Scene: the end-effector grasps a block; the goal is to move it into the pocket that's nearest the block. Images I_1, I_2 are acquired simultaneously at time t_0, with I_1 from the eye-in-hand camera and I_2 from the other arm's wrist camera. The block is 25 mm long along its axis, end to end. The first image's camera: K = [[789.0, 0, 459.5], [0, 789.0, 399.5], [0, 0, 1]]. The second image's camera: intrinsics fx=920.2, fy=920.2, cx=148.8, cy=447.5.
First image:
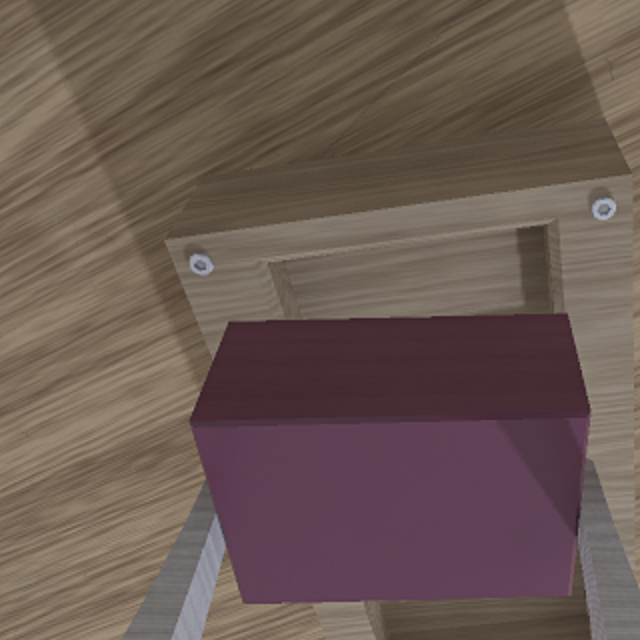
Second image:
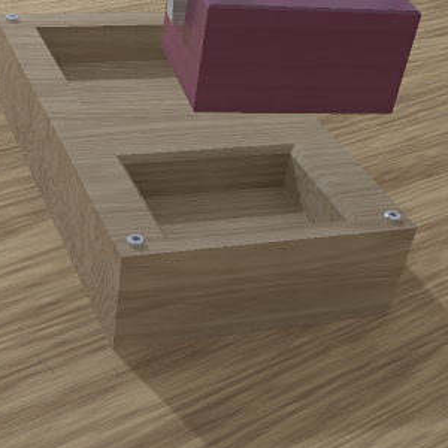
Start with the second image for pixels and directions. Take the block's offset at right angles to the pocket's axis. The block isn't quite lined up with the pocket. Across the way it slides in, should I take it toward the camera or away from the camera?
away
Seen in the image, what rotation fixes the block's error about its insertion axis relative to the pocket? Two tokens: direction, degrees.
anticlockwise 7
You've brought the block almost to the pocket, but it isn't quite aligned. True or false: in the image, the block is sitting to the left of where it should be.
False
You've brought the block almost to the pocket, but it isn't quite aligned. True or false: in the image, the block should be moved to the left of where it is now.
True
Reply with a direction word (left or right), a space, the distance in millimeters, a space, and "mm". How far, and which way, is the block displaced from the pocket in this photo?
right 4.6 mm
